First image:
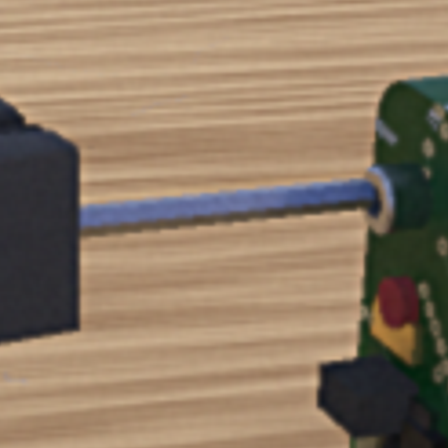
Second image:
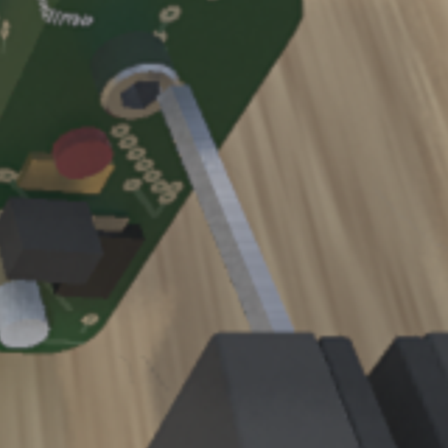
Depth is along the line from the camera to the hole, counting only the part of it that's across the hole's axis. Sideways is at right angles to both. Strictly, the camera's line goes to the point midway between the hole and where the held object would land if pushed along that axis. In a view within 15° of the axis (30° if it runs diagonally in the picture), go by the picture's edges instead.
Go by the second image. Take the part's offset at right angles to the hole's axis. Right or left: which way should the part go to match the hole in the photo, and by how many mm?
Left, 2.5 mm
